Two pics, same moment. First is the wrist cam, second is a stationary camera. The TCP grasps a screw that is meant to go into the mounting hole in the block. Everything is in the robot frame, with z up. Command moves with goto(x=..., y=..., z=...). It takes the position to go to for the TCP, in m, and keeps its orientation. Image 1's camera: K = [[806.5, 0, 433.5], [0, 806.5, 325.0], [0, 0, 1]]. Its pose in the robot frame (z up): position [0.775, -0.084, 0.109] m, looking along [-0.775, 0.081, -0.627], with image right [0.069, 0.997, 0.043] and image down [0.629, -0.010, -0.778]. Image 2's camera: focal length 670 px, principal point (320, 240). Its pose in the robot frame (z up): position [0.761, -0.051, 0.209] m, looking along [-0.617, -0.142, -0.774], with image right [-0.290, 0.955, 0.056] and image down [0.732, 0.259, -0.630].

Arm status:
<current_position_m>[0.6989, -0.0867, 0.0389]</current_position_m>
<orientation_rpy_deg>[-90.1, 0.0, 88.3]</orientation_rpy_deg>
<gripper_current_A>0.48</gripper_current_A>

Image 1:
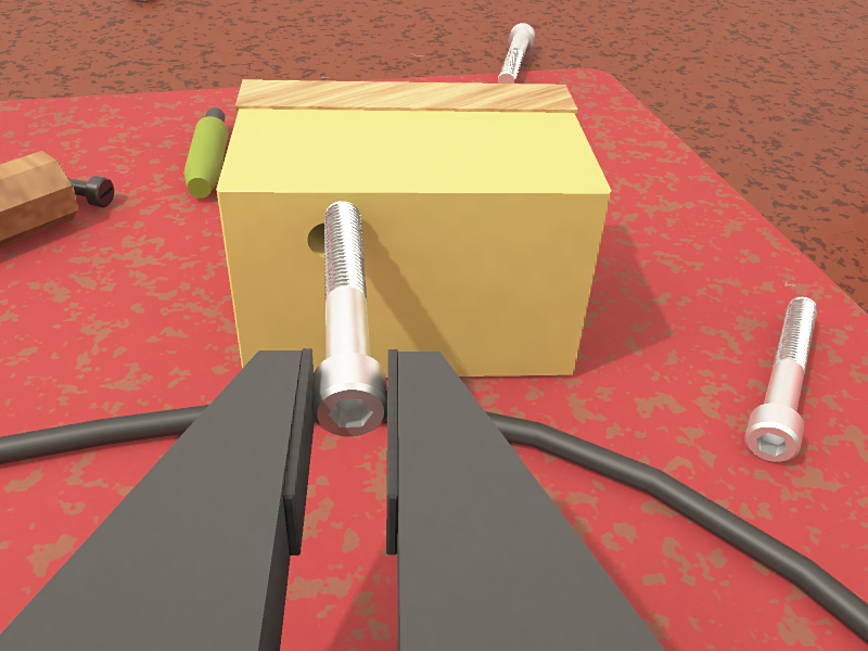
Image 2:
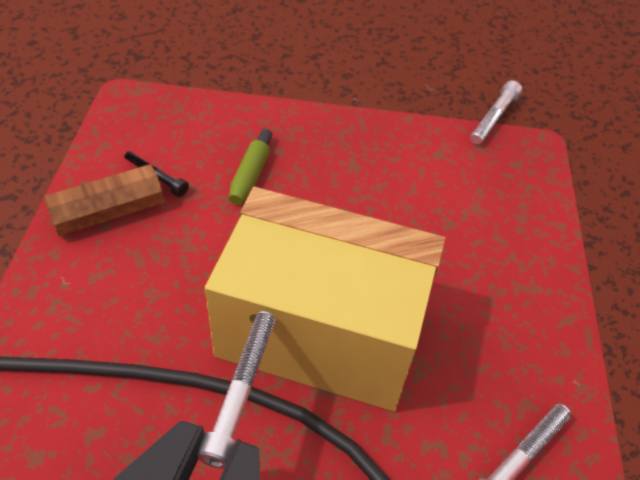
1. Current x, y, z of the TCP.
[0.6989, -0.0867, 0.0389]

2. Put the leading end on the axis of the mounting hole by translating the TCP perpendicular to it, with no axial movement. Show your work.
Now at [0.6989, -0.0867, 0.0389]
Move by [0.0000, -0.0025, -0.0057]
x: 0.6989 + 0.0000 = 0.6989
y: -0.0867 - 0.0025 = -0.0892
z: 0.0389 - 0.0057 = 0.0332
=> goto(x=0.6989, y=-0.0892, z=0.0332)

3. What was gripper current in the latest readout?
0.48 A
